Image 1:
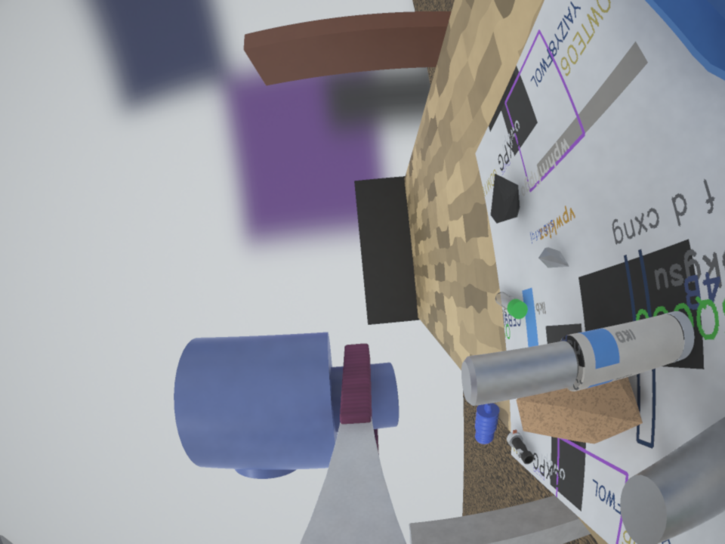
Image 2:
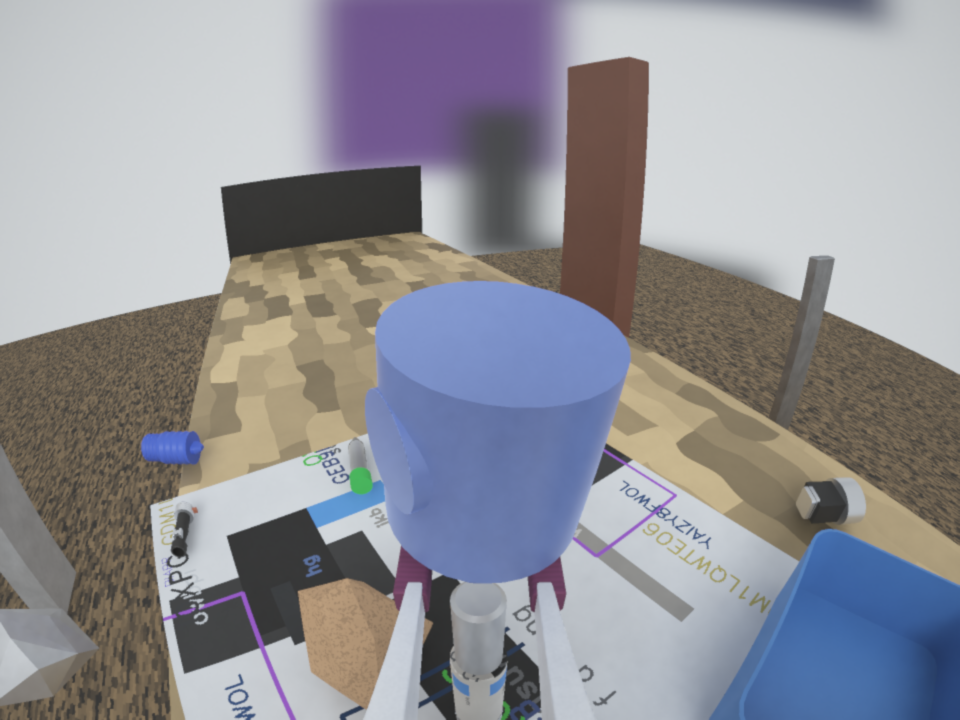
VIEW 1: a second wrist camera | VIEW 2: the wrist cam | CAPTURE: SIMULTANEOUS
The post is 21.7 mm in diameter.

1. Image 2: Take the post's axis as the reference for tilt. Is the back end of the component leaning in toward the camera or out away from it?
toward

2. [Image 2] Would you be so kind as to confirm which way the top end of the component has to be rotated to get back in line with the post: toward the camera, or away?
Away

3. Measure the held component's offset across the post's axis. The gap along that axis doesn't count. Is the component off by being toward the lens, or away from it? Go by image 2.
Toward the lens, 2.1 mm.

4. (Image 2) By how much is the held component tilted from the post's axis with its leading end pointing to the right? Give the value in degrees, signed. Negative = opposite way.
-5
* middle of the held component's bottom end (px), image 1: x=393, y=394
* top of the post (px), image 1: x=466, y=381
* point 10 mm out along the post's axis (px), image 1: x=443, y=384
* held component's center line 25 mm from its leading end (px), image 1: x=333, y=399
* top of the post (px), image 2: x=478, y=597
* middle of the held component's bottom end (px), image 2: x=476, y=549
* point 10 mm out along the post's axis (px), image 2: x=478, y=582
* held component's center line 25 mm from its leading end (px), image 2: x=483, y=501
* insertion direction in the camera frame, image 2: [0.00, 0.90, 0.43]
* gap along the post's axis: 31.5 mm
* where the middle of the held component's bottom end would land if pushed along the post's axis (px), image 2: x=477, y=601
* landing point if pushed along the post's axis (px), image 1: x=467, y=385

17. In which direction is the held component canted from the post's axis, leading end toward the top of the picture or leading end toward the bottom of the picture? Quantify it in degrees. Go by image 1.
up, 1°

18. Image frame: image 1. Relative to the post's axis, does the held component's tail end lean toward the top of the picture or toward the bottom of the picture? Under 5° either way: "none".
none
